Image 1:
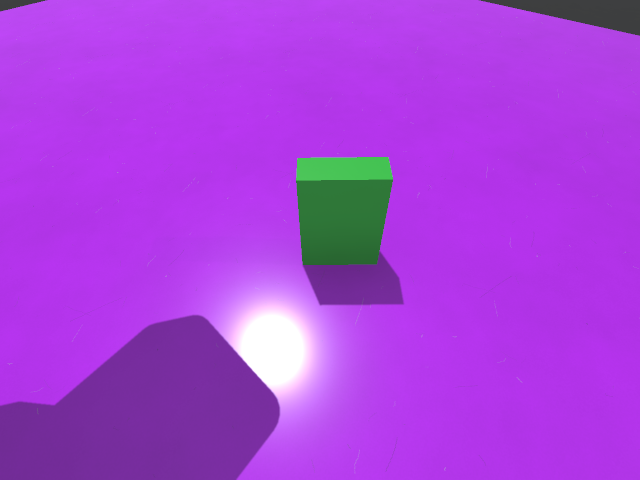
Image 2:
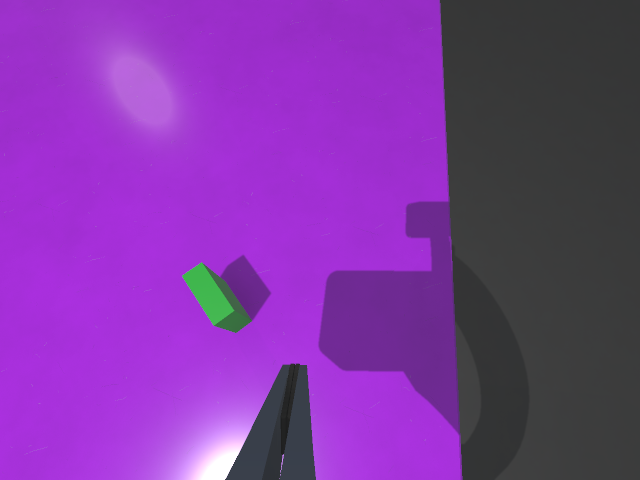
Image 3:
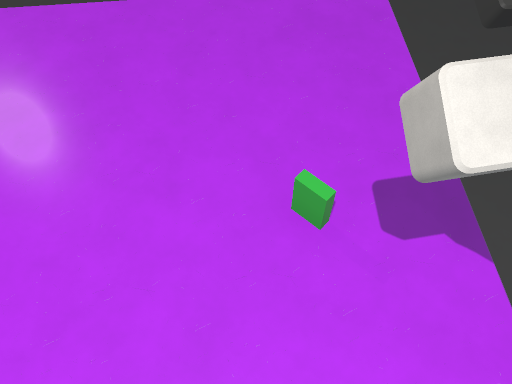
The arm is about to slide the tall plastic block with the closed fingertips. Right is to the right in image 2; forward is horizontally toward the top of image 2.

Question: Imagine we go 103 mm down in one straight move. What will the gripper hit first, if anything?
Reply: Nothing
